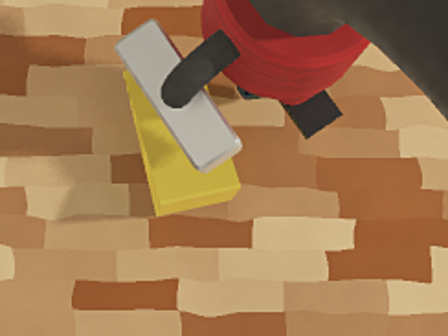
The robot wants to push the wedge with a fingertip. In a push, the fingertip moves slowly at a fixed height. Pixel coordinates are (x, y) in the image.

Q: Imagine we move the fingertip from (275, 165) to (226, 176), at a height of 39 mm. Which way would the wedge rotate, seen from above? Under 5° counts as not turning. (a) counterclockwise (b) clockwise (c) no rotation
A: b
